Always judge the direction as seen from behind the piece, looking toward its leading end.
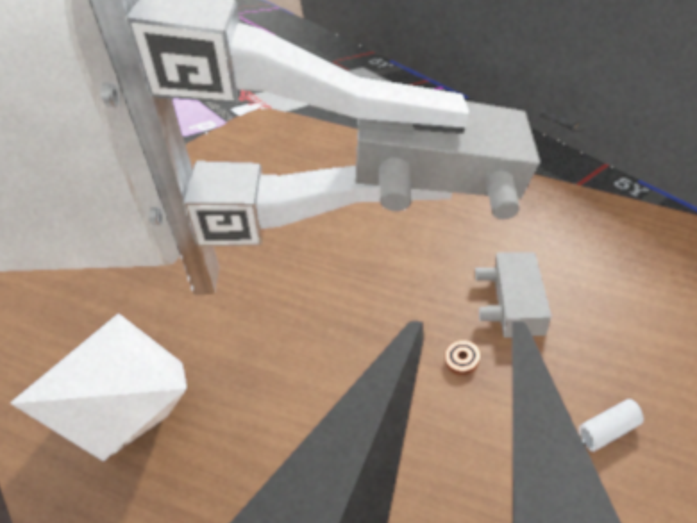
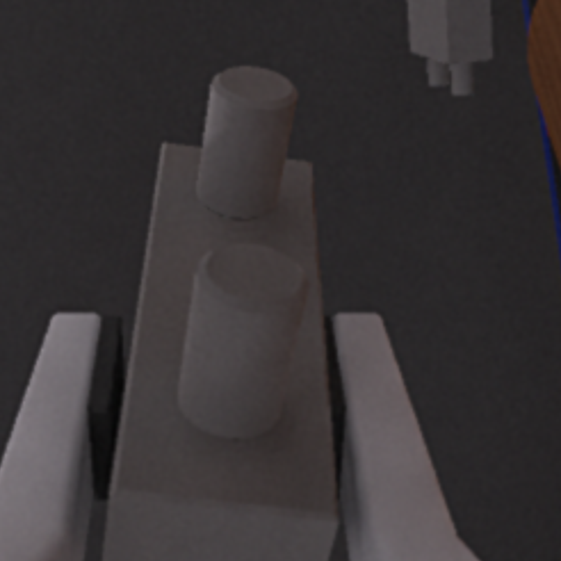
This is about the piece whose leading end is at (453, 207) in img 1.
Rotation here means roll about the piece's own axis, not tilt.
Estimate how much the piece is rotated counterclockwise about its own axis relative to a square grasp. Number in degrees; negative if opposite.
2
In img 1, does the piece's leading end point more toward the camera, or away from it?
Toward
